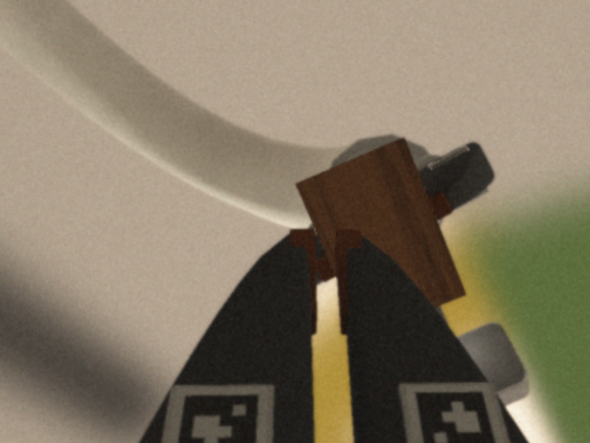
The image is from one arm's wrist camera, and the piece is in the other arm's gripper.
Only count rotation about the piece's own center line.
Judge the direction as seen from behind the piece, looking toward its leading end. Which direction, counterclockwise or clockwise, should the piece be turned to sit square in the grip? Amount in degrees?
7° clockwise
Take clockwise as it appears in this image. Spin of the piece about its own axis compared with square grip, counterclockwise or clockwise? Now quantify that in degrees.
7° clockwise
